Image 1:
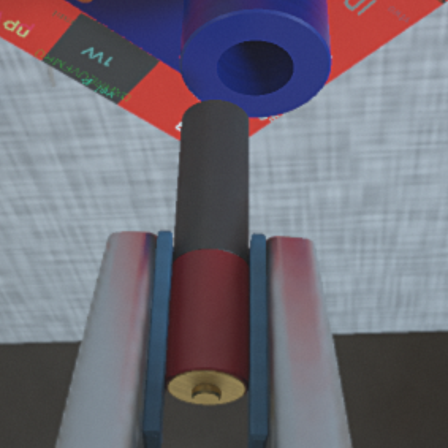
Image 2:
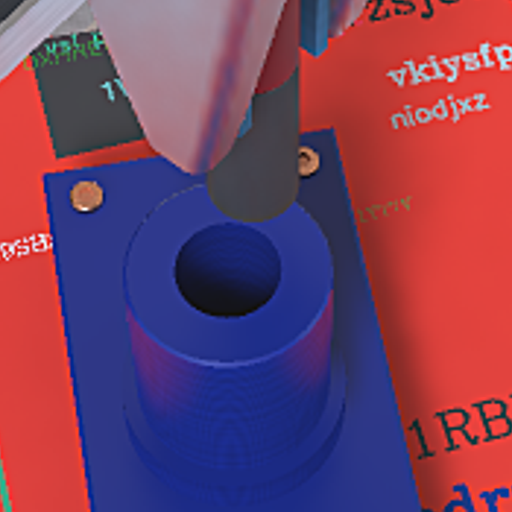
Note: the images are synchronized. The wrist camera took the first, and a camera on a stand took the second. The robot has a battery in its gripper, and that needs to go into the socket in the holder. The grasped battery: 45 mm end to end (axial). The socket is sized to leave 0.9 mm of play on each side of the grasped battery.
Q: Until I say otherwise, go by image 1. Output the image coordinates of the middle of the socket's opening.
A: (255, 68)
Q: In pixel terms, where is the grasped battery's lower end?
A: (215, 121)
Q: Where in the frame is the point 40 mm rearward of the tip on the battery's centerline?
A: (207, 359)
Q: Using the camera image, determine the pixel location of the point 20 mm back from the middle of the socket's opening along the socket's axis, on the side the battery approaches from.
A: (255, 166)
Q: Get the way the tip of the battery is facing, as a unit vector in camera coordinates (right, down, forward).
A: [0.03, -0.80, 0.60]
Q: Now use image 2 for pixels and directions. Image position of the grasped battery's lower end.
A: (253, 183)
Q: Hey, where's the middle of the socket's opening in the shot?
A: (228, 269)
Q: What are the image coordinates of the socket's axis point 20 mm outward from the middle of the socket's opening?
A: (223, 181)
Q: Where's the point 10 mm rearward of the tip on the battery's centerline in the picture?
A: (251, 137)
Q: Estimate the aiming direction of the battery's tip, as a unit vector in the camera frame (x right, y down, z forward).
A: [-0.01, 0.56, 0.83]
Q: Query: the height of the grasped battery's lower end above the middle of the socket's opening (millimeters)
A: 10.4 mm
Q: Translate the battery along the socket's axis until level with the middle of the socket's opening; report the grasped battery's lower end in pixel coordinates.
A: (254, 228)
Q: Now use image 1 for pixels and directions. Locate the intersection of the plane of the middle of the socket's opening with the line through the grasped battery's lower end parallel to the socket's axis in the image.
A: (217, 72)
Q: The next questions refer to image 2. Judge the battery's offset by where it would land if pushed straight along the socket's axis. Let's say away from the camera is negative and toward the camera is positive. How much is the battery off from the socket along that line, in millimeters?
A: -5.2 mm
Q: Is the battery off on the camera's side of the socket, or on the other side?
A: the other side
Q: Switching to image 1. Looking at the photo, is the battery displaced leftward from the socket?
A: Yes
